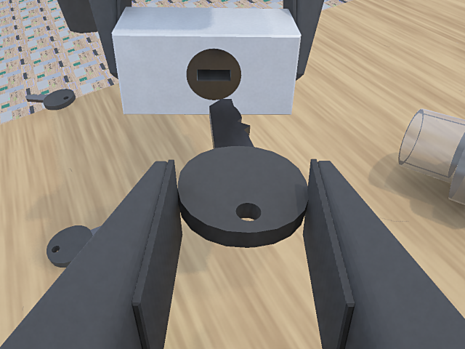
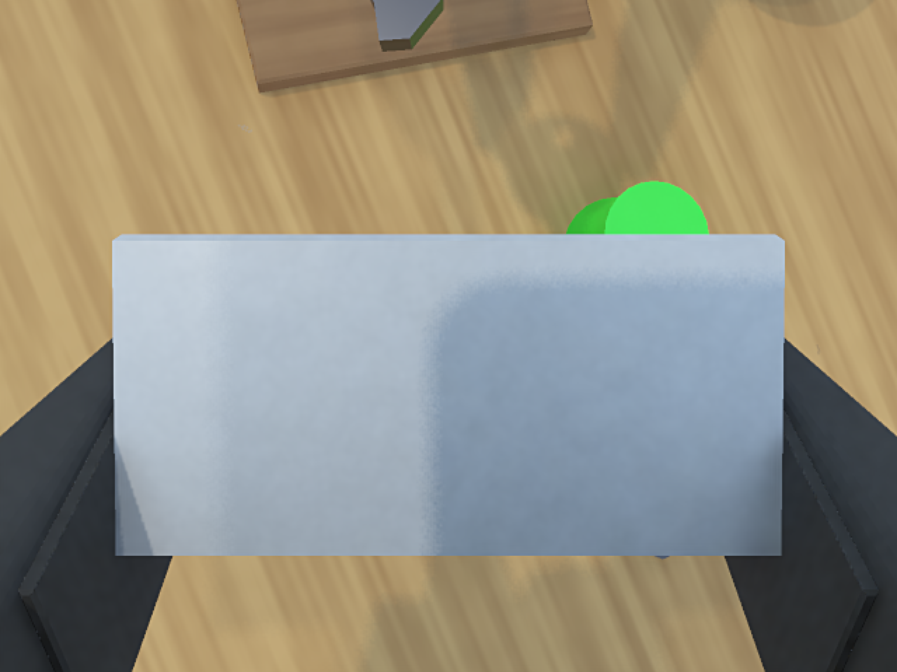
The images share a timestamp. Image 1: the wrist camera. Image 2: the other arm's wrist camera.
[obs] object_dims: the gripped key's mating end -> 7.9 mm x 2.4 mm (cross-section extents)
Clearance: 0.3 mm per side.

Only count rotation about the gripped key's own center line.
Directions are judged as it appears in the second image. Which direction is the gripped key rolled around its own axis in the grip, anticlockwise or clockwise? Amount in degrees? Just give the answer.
4° anticlockwise
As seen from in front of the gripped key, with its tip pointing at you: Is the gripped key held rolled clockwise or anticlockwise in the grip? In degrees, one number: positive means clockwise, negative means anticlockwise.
-4
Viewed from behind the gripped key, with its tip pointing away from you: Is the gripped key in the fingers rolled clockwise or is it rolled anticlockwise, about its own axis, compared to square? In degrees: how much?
4° clockwise
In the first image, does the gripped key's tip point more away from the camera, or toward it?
Away
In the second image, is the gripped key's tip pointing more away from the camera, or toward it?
Toward
